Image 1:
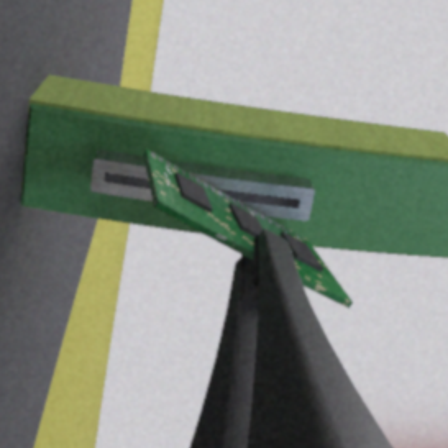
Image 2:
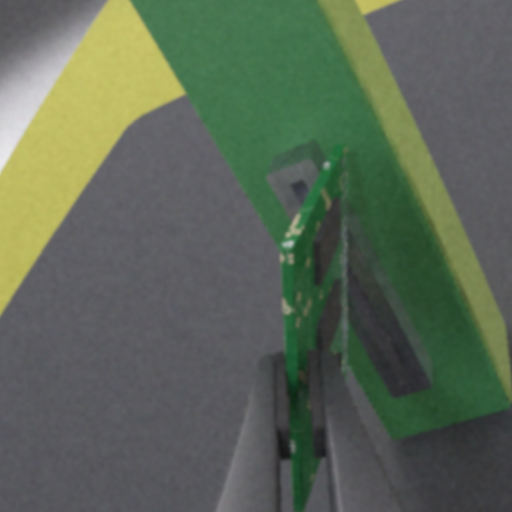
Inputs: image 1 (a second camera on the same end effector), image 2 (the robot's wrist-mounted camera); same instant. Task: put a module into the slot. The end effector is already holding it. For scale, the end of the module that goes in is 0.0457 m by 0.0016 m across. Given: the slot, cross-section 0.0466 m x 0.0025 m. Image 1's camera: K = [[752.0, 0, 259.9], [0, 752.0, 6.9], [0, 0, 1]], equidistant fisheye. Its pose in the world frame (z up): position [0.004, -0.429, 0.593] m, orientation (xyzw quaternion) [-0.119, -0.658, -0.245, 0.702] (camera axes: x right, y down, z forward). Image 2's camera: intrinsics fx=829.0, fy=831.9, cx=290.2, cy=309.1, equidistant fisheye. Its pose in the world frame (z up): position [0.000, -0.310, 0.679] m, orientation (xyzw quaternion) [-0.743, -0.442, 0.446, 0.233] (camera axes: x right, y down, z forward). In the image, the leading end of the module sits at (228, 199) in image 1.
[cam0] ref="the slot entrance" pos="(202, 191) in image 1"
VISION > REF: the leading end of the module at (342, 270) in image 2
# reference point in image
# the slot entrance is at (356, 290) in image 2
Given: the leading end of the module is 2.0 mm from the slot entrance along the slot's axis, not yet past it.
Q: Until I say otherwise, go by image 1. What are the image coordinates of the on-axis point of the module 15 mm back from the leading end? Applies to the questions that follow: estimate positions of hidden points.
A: (240, 222)
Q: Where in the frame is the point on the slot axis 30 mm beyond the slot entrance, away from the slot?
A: (204, 248)
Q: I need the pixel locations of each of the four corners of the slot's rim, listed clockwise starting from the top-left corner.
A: (105, 172), (300, 199), (298, 208), (103, 181)
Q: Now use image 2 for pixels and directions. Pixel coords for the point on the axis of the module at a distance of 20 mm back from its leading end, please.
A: (316, 336)
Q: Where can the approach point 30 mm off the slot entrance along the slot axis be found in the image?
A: (342, 410)
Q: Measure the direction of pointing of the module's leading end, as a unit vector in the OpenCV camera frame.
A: [0.24, -0.53, 0.81]
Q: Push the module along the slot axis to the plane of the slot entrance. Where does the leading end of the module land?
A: (343, 263)
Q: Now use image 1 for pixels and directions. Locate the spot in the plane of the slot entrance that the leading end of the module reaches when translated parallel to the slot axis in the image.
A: (227, 196)
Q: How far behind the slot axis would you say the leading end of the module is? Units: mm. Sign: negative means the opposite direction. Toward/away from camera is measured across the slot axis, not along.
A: 1.5
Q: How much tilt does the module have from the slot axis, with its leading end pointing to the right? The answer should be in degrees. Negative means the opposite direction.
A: -7.5
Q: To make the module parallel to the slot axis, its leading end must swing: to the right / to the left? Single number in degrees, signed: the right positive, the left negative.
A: 7.5
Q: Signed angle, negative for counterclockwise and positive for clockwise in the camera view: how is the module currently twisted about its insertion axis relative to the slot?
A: 24.3°
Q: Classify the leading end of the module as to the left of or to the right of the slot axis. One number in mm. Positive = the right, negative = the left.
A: 5.8
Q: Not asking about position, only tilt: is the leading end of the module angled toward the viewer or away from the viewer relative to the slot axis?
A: Away
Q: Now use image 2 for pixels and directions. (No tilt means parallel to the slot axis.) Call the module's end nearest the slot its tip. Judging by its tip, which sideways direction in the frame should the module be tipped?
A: Left
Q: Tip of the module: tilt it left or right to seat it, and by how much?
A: Left by 7.0°
